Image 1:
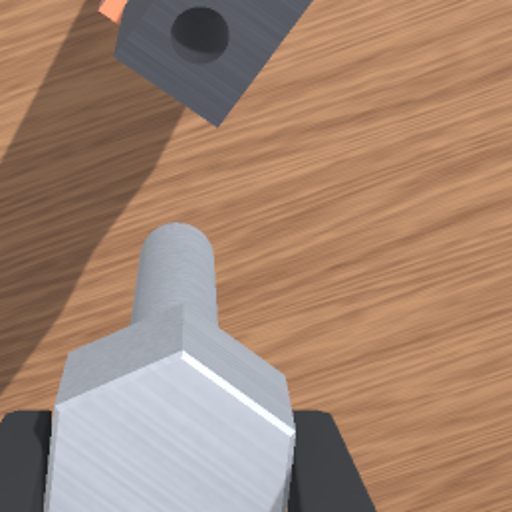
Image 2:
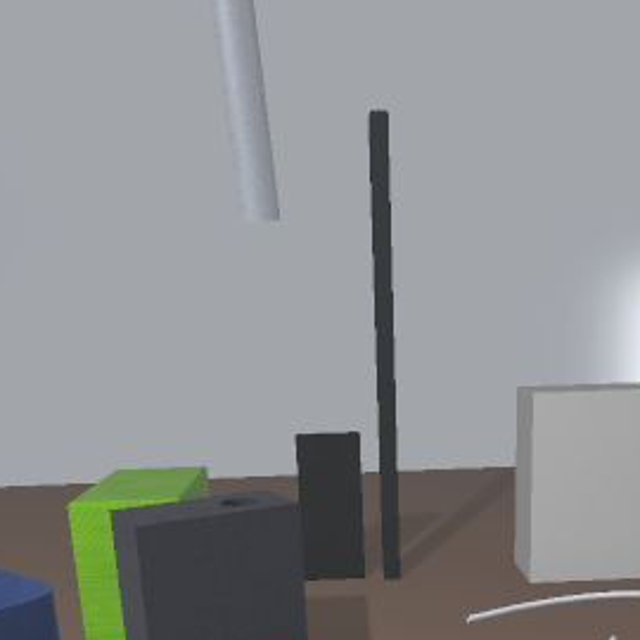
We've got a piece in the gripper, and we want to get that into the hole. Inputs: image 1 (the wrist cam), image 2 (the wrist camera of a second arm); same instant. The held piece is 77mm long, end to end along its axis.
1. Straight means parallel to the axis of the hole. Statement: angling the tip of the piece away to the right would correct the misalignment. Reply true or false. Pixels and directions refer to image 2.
false
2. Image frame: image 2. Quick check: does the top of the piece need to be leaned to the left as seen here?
No.
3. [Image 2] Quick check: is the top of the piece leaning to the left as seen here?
Yes.
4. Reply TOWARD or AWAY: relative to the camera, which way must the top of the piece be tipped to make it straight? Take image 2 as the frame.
AWAY
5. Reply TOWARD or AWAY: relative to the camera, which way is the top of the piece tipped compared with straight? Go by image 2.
TOWARD
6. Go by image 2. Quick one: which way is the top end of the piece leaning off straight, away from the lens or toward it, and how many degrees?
Toward the lens, 7°
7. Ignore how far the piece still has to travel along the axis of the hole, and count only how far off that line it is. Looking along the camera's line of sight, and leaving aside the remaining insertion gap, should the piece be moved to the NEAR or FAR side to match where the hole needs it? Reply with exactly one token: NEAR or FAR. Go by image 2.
NEAR
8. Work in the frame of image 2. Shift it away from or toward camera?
Toward
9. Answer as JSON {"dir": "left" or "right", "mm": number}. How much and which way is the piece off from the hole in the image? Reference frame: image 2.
{"dir": "right", "mm": 11}
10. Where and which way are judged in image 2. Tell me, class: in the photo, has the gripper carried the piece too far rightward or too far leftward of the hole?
It has carried it too far rightward.
